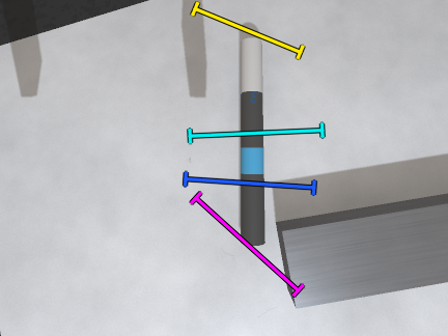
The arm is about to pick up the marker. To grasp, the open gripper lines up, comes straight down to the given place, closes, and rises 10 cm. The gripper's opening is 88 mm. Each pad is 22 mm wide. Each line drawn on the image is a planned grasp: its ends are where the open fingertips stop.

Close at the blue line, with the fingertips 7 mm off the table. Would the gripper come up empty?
No
